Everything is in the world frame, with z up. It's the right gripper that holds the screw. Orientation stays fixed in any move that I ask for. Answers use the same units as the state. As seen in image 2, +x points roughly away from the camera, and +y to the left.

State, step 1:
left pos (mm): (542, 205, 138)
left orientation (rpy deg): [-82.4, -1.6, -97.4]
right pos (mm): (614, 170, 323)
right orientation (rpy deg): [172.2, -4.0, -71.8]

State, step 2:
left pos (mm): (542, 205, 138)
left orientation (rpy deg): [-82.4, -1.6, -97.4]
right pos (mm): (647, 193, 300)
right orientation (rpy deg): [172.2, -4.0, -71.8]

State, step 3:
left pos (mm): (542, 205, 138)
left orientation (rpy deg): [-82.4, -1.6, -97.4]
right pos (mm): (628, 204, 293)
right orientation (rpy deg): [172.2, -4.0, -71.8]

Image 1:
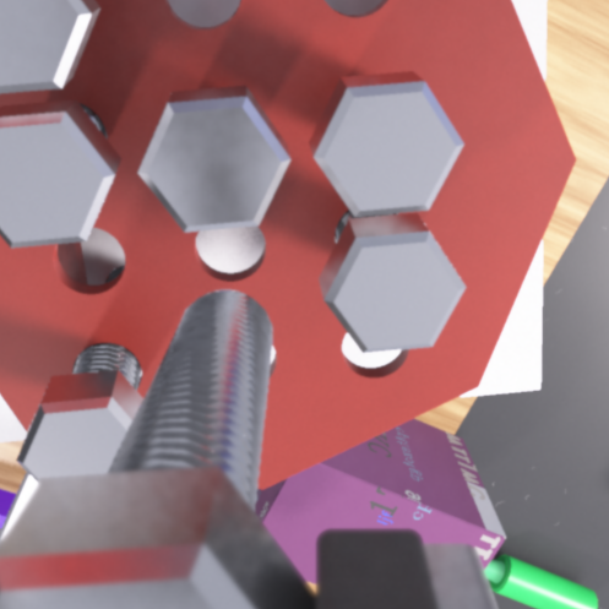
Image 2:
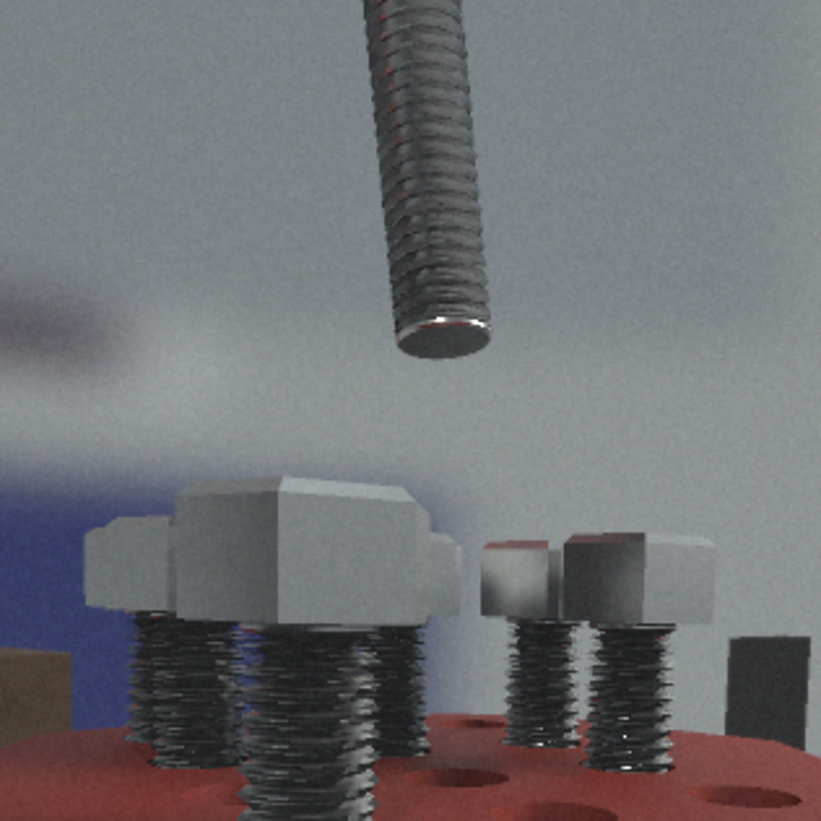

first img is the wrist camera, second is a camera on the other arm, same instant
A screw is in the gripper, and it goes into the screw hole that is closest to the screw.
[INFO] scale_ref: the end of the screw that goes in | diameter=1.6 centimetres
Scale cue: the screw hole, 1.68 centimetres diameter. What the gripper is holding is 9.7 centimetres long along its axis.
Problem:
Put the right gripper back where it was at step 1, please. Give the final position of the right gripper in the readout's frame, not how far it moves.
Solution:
(614, 170, 323)
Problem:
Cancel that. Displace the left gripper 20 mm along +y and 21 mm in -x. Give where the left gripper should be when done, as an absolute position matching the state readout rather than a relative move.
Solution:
(521, 225, 138)
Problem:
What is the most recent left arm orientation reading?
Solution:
[-82.4, -1.6, -97.4]
